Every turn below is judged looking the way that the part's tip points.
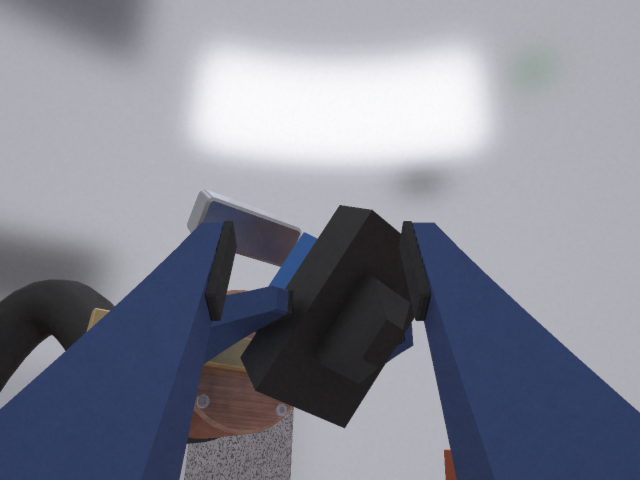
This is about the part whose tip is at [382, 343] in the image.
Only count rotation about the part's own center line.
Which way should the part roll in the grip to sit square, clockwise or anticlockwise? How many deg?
14 deg clockwise
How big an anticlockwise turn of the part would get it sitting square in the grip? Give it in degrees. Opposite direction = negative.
-14
